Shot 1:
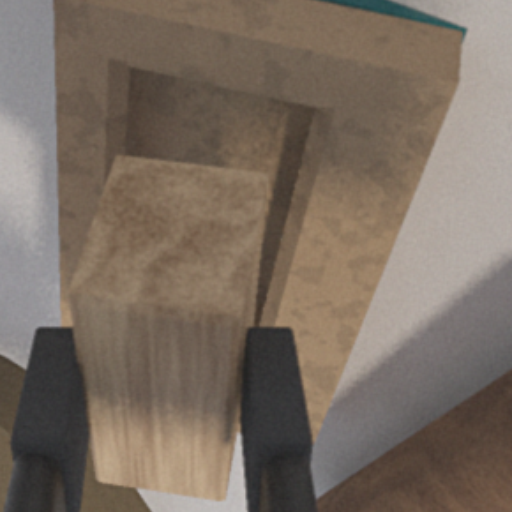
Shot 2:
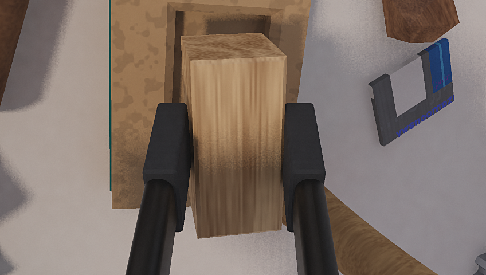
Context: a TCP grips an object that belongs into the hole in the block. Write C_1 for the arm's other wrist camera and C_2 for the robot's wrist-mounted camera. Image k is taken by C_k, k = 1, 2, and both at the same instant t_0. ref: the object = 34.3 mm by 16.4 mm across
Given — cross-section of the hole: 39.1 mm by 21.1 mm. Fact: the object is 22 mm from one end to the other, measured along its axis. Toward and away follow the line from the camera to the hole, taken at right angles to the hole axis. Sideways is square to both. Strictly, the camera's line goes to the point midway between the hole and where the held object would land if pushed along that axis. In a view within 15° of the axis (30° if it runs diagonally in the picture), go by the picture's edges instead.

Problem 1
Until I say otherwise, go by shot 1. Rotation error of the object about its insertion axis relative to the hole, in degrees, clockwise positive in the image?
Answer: -5
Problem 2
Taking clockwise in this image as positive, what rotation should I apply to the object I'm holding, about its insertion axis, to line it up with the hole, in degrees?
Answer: +5°
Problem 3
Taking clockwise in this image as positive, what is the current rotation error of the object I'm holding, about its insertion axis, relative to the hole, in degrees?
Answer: -5°
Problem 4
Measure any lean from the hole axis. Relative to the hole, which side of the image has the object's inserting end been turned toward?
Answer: Left
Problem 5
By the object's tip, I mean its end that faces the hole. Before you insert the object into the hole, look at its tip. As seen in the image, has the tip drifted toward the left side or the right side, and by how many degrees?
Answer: The left side, 2 degrees
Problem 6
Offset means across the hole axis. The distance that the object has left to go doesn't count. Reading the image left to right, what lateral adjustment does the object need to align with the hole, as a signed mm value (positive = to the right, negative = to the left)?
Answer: -0.7 mm
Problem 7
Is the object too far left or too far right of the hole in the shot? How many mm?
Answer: Right, 0.7 mm
